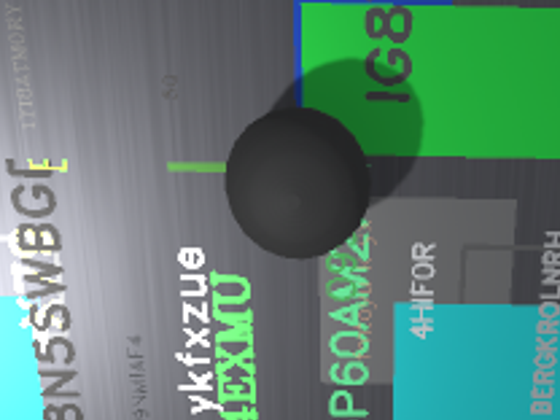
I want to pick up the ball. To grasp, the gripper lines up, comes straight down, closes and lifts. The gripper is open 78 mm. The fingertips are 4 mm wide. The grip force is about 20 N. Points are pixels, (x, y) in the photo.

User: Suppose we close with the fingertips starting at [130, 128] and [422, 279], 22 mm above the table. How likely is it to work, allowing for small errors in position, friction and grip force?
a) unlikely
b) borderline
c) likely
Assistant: b
